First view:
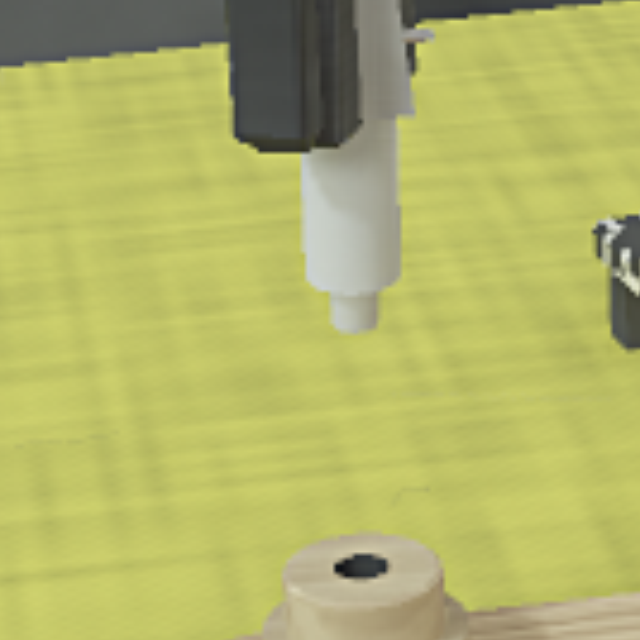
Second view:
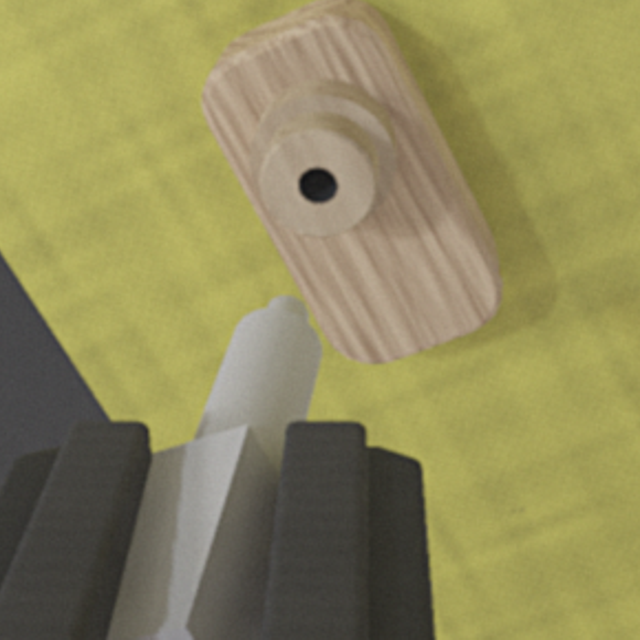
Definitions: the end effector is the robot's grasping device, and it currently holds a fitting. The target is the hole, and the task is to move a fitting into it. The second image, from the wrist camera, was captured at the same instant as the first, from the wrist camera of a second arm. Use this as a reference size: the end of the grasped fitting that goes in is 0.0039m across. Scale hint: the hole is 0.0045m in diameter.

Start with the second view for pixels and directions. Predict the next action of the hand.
Swing the fitting's tail end 4° right and 4° closer to the camera, pivoting on its tip. Shift the fitting 1 mm closer to the camera. Then push it straight in.

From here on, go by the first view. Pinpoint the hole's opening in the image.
(362, 567)

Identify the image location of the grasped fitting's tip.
(355, 322)

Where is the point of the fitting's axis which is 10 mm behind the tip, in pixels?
(351, 212)

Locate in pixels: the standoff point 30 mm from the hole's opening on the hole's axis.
(340, 235)

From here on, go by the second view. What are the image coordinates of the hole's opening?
(318, 185)

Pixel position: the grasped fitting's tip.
(288, 312)

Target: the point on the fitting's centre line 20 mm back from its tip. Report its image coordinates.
(231, 493)

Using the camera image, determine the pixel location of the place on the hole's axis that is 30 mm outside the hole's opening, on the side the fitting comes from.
(285, 353)

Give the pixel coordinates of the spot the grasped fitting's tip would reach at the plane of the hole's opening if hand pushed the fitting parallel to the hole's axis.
(312, 194)

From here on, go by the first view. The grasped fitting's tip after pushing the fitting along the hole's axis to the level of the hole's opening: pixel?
(371, 571)

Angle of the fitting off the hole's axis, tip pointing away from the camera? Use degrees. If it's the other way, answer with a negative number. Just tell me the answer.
+6

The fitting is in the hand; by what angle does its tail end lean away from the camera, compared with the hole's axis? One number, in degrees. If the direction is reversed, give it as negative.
-6
